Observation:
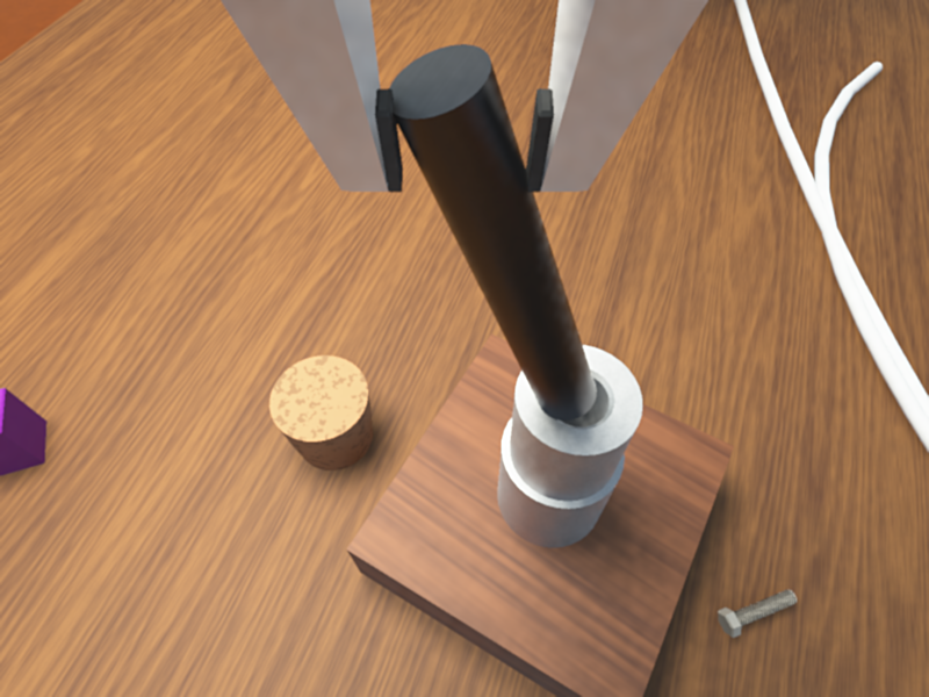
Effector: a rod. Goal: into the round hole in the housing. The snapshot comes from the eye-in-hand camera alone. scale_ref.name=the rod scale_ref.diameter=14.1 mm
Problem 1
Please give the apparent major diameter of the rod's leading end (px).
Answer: 60
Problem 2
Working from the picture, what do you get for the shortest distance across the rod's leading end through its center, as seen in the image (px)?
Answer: 52
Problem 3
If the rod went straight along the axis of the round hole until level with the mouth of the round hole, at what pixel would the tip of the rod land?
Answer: (564, 401)
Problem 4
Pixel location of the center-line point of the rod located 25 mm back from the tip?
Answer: (543, 337)
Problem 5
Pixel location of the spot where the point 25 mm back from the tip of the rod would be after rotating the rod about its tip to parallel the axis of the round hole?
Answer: (582, 333)
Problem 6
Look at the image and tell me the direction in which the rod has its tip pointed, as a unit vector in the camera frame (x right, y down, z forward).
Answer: [0.32, 0.52, 0.79]
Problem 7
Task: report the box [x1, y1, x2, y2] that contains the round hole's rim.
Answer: [547, 370, 610, 424]
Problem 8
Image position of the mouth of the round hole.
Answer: (578, 396)
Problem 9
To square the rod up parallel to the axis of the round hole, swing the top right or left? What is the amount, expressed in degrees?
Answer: 17° right
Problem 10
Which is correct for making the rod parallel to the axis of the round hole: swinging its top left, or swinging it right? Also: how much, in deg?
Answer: 17° right
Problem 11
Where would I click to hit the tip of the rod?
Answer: (566, 393)
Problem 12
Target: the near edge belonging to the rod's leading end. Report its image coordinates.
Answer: (560, 420)
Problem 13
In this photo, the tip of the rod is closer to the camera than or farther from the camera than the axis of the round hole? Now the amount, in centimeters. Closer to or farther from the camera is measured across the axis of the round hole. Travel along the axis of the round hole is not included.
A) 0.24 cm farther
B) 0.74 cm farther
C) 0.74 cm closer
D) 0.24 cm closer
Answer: D
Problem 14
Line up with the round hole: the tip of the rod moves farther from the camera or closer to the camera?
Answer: farther
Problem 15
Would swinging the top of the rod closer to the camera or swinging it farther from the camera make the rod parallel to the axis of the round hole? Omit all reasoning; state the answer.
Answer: farther
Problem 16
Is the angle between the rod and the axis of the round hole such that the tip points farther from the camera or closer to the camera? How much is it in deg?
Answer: 7° farther
